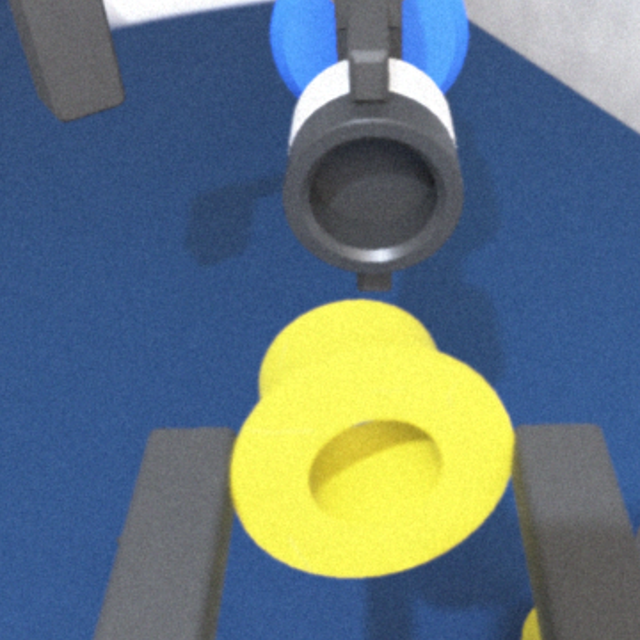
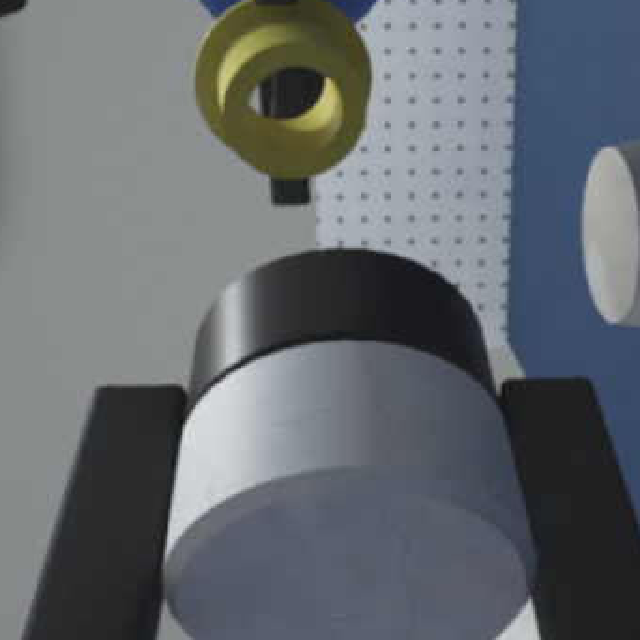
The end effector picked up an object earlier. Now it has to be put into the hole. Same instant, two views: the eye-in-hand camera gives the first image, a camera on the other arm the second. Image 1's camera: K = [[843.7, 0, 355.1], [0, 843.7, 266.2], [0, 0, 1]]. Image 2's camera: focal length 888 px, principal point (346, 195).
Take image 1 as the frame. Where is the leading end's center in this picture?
(350, 379)
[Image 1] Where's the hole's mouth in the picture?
(373, 202)
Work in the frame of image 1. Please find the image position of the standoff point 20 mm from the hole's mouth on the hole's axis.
(373, 249)
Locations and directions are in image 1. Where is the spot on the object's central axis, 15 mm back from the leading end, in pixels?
(365, 435)
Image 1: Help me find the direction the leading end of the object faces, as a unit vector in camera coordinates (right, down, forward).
[-0.16, -0.46, 0.87]
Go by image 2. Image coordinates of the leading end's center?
(295, 112)
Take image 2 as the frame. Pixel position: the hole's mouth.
(339, 359)
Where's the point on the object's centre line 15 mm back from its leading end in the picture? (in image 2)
(287, 91)
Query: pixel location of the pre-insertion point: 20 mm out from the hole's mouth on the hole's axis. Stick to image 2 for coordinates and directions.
(335, 274)
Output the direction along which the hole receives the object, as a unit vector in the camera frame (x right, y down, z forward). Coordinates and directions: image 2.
[0.04, 0.57, -0.82]
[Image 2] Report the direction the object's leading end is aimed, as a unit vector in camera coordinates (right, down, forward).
[0.17, 0.41, -0.90]
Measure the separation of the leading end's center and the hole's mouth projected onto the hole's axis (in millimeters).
68.6
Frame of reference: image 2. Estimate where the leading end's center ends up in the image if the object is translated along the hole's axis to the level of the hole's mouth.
(293, 340)
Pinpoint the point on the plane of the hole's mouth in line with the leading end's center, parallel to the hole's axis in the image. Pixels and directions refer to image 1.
(354, 177)
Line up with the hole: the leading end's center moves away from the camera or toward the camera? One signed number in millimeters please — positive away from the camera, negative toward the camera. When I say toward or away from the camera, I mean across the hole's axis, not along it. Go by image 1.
6.7
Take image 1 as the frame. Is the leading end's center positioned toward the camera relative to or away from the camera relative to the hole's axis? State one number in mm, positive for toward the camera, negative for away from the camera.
6.7
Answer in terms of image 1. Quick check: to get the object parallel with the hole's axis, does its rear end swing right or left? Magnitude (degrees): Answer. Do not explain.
10 degrees left
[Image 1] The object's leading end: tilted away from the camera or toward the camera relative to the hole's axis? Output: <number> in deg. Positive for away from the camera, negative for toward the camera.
8
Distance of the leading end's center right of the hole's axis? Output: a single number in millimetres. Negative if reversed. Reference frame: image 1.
-4.5
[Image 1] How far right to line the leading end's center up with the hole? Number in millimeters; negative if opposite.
4.5
